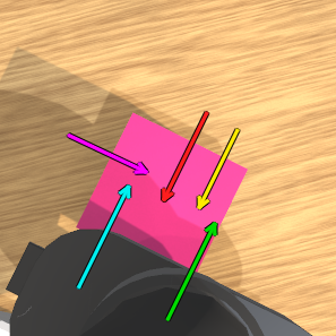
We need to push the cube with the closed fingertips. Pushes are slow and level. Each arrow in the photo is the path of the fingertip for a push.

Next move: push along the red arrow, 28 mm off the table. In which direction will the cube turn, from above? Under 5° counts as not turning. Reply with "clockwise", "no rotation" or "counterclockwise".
no rotation

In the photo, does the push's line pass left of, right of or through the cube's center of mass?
Through it

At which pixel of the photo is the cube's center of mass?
(161, 199)

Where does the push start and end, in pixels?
From (206, 113) to (163, 199)
